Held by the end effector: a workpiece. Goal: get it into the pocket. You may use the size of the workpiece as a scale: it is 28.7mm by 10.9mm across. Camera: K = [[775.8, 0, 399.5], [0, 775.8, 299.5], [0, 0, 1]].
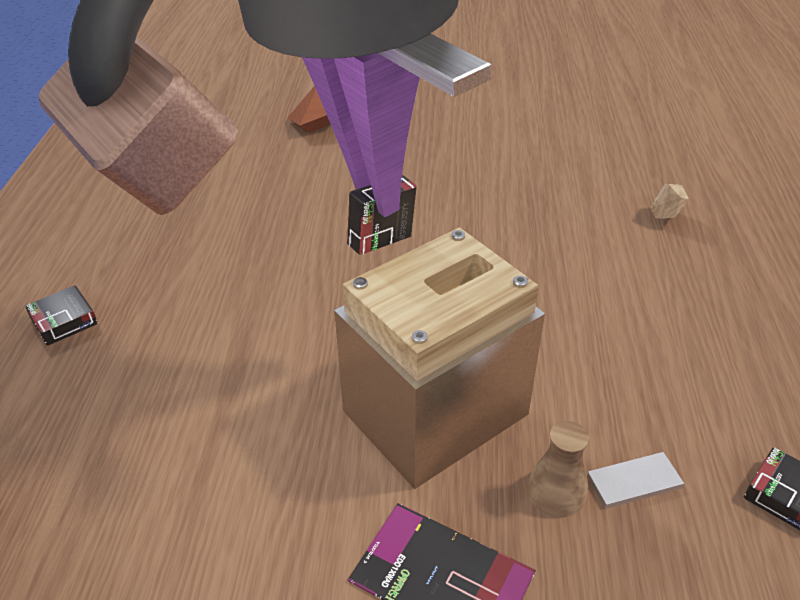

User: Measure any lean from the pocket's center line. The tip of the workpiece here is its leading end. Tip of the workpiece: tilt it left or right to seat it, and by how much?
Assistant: Right by 5°

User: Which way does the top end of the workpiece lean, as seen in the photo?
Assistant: Right

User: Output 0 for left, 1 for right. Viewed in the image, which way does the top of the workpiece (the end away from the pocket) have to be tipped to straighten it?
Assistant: 0

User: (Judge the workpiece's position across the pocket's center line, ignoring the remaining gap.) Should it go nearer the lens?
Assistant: Yes

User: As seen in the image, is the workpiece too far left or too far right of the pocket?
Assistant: Too far left

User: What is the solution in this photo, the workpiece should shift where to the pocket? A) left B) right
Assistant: B

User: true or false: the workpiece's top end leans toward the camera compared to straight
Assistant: false
